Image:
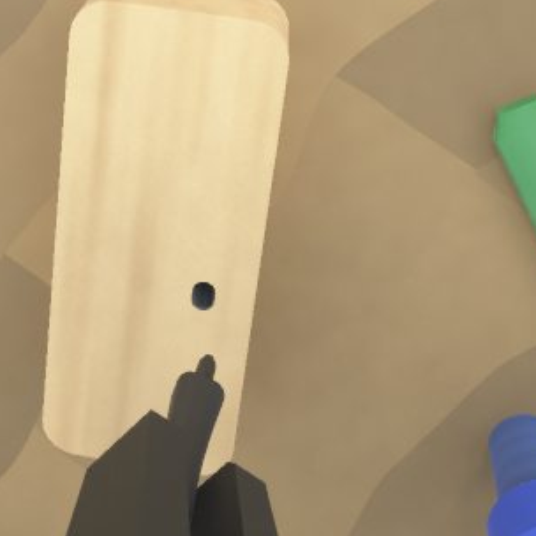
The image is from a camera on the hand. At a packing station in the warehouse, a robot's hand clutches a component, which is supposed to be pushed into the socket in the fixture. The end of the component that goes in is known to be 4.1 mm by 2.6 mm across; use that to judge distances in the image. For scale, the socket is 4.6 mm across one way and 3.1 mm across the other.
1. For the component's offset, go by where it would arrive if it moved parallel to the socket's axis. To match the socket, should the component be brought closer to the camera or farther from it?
Closer

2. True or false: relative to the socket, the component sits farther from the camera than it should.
True

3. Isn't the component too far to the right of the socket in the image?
Yes

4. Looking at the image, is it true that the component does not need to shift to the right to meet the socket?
Yes

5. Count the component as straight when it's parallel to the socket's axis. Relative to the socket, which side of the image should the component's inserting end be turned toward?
Left

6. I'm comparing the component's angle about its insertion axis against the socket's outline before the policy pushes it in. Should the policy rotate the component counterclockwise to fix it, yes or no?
Yes.

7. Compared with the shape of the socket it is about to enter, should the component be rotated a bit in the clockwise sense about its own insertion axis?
No

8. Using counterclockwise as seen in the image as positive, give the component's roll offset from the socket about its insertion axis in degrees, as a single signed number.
-12

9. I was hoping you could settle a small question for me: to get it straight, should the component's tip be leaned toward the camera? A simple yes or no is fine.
Yes

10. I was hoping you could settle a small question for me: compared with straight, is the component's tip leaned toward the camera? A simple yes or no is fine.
No

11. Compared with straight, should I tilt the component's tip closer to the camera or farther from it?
Closer to the camera.
